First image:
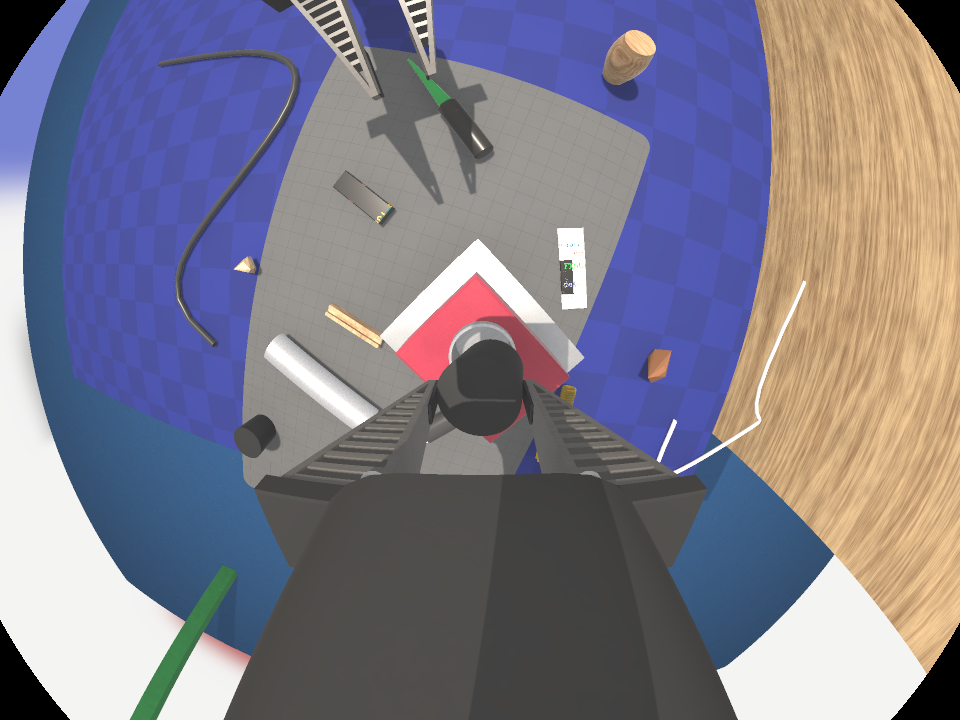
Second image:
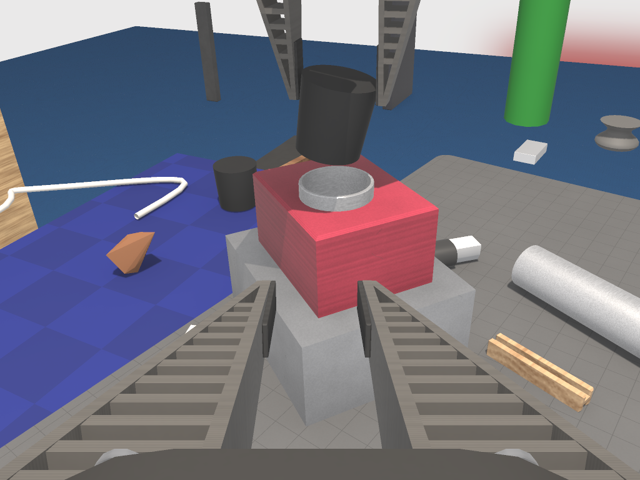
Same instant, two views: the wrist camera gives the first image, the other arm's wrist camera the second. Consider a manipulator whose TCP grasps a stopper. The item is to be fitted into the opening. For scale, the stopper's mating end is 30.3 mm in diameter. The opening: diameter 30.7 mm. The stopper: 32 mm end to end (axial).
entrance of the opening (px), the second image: [336, 180]
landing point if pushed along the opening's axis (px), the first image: [491, 361]
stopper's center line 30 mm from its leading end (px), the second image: [340, 82]

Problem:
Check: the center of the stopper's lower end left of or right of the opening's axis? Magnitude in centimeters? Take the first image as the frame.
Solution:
right, 0.40 cm

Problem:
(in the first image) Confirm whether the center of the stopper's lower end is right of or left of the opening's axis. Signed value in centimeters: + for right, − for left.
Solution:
0.40
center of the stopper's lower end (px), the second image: [327, 150]
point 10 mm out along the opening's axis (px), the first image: [482, 363]
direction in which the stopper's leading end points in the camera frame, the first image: [0.19, -0.29, 0.94]
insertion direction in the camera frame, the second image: [0.03, 0.86, 0.51]
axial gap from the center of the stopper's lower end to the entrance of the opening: 1.33 cm

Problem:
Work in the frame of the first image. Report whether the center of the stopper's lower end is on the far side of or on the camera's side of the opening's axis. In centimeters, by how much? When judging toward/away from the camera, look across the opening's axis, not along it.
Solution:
far side, 0.21 cm

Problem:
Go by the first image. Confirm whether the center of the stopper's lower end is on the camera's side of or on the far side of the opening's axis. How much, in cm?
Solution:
far side, 0.21 cm
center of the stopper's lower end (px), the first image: [492, 369]
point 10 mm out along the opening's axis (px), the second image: [335, 159]
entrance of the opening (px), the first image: [482, 357]
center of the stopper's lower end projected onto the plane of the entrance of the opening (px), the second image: [328, 177]

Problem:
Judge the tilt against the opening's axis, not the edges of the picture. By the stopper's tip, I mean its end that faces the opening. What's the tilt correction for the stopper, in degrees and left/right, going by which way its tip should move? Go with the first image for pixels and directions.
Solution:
10.9° left

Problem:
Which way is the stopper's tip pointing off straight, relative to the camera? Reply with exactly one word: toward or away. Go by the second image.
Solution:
away

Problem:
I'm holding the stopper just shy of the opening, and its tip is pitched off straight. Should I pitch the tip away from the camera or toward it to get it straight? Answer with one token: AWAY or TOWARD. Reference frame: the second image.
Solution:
TOWARD
